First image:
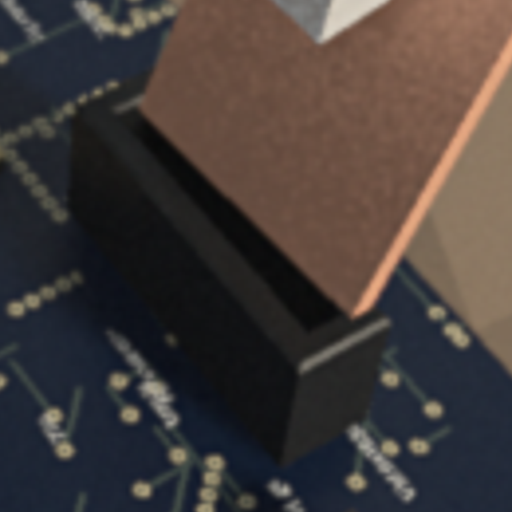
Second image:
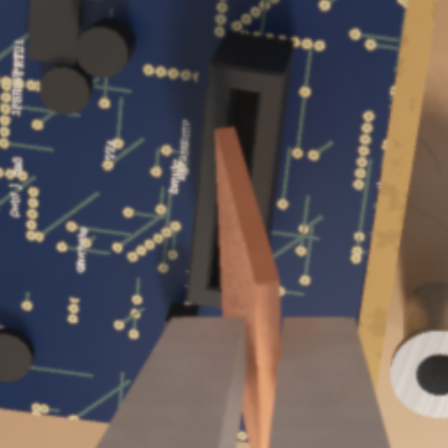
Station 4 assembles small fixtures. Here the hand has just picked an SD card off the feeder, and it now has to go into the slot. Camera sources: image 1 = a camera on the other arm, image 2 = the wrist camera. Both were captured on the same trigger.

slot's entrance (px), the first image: (226, 207)
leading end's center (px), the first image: (250, 207)
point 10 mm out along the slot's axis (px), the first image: (238, 123)
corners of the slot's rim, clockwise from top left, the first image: (118, 110), (152, 94), (342, 310), (307, 329)
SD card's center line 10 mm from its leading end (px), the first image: (296, 115)
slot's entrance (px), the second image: (232, 192)
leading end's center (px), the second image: (228, 222)
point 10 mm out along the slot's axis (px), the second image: (219, 230)
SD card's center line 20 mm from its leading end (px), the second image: (252, 322)
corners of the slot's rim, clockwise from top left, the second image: (229, 88), (258, 92), (235, 291), (208, 287)
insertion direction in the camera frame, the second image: [0.03, -0.28, 0.96]
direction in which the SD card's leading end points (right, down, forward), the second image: [-0.23, -0.35, 0.91]
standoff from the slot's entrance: 3 mm
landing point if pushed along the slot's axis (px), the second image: (231, 213)
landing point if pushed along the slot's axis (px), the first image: (247, 229)
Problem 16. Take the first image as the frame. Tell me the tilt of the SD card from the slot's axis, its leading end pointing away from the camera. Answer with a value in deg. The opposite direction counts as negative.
-8.7
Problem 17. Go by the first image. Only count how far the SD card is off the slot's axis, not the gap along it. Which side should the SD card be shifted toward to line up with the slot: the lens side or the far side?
the far side
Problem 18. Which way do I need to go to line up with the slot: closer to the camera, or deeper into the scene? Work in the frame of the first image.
Deeper into the scene.
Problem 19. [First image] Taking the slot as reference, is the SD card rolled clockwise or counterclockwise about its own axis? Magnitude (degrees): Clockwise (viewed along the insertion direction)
7.7° counterclockwise
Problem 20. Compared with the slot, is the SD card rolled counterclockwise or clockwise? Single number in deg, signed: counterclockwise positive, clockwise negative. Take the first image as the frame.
7.7
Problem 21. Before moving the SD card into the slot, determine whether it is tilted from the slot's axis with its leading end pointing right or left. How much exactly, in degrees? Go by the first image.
13.1° left
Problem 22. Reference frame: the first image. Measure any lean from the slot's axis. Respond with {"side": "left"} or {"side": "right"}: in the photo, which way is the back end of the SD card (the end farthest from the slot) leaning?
{"side": "right"}
